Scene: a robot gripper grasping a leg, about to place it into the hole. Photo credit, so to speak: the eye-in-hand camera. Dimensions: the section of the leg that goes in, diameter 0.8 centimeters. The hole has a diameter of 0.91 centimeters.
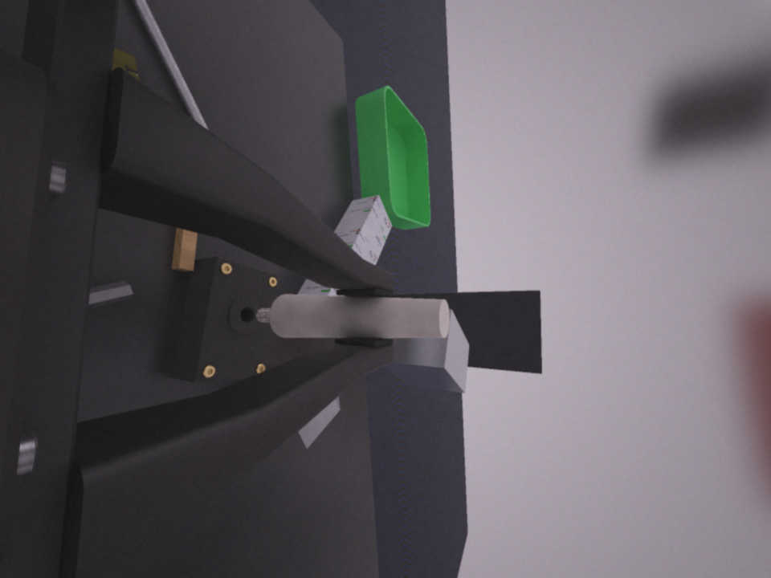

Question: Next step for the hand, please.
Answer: It's lined up and straight, so slide it straight in.
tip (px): (261, 315)
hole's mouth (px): (248, 315)
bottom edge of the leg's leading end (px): (261, 322)
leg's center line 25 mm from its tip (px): (294, 315)
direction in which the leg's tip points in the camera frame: [-0.88, 0.02, 0.47]
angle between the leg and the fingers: 90°
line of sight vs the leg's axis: 39°
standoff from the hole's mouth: 11.9 mm
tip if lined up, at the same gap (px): (261, 315)
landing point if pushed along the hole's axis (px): (248, 315)
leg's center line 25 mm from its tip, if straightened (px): (294, 315)
